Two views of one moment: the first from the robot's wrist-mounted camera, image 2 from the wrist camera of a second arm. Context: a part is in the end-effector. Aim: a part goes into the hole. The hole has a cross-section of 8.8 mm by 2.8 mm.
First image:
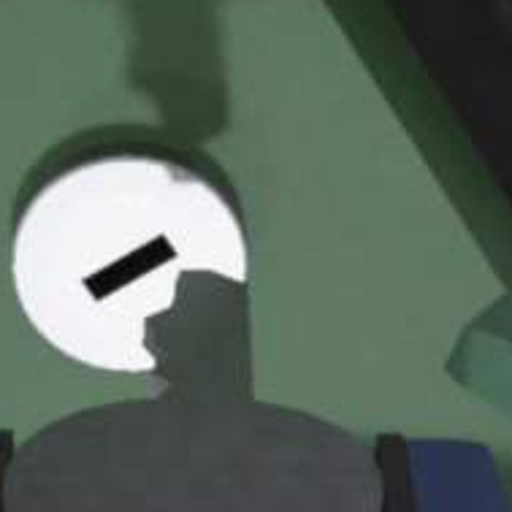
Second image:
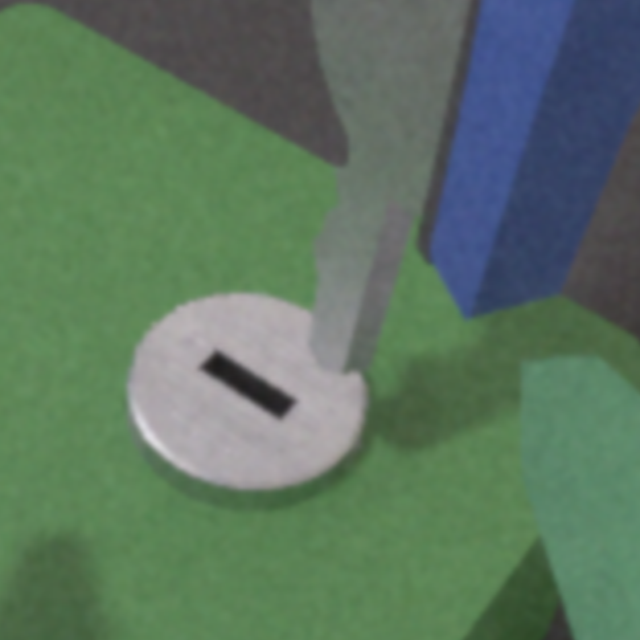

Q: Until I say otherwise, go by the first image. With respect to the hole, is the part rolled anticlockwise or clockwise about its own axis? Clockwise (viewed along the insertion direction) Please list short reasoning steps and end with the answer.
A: Across its tip, its midline runs from [179, 281] to [210, 282]
Matched to the hole, that would run from [181, 289] to [208, 274]
So it's rolled about 33° clockwise
Final answer: Clockwise
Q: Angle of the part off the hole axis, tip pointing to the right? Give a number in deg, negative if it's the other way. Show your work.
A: Tip at [195, 281]
30 mm back along its center line: [194, 455]
If it were straight, that would be at [191, 468]
The difference has a component of 2.2 px to the right
At about 14.61 px/mm, that's 2.2 / 14.61 = 0.2 mm
Its rear end leans asin(0.2 / 30) = 0° that way
Final answer: 0
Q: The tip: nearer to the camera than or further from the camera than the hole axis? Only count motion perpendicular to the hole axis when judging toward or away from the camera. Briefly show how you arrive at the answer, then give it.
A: The first image: tip at [195, 281], hole at [129, 267]
The second image: tip at [328, 353], hole at [247, 384]
Let g be the gap along the axis, d the offset away from the first image's camera, and s the offset to the right in the first image
s ≈ 5.6 mm
In the first image it looks 0.7 mm out along the axis: 0.42 g + 0.91 d - 0.03 s = 0.7
In the second image it looks 3.6 mm out along the axis: 0.58 g - 0.37 d - 0.73 s = 3.6
Solving: g = 10.7 mm, d = -4.0 mm
Final answer: Nearer
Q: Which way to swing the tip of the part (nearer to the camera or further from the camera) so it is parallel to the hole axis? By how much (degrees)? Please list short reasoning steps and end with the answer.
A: Tip at [195, 281]
30 mm back along its center line: [194, 455]
If it were straight, that would be at [191, 468]
The difference has a component of 13.6 px nearer to the camera
At about 12.81 px/mm, that's 13.6 / 12.81 = 1.1 mm
Its rear end leans asin(1.1 / 30) = 2° that way, so its tip points further from the camera
Final answer: 2° nearer
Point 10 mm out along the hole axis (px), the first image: [125, 318]
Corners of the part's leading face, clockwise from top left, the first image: [179, 267], [210, 267], [210, 296], [179, 295]
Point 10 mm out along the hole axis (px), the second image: [258, 314]
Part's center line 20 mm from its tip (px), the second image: [370, 192]
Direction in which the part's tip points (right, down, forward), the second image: [-0.05, 0.67, 0.74]
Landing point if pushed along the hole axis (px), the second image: [313, 426]
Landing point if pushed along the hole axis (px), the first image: [196, 229]
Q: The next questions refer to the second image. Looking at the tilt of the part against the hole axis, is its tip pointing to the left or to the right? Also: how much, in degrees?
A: 2° left
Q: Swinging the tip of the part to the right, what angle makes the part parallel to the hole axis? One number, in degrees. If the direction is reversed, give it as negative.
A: 2
